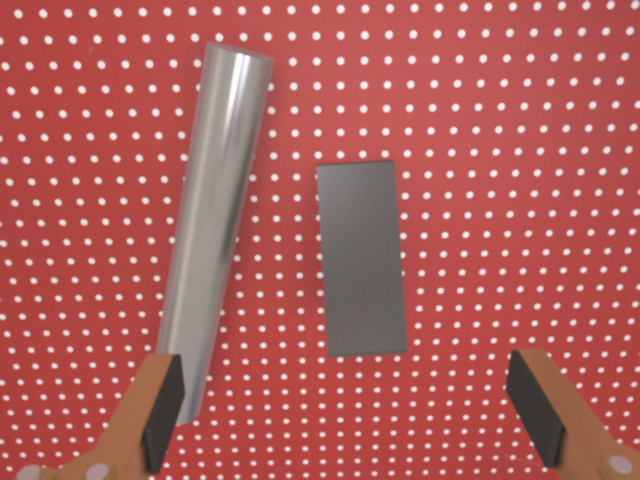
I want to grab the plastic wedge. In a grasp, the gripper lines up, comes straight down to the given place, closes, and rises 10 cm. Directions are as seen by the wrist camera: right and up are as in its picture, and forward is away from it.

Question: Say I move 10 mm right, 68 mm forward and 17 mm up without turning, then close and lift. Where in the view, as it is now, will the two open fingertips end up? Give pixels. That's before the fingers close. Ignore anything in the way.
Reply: (246, 295) and (477, 293)

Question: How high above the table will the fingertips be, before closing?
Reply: 37 mm

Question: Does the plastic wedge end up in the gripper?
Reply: No.

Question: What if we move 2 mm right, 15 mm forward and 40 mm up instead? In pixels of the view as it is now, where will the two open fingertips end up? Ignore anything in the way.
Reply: (201, 245) and (498, 242)

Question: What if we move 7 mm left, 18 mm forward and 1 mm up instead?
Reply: (175, 358) and (468, 354)

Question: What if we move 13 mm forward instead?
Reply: (193, 364) and (494, 360)

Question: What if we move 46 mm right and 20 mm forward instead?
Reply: (330, 359) and (619, 356)
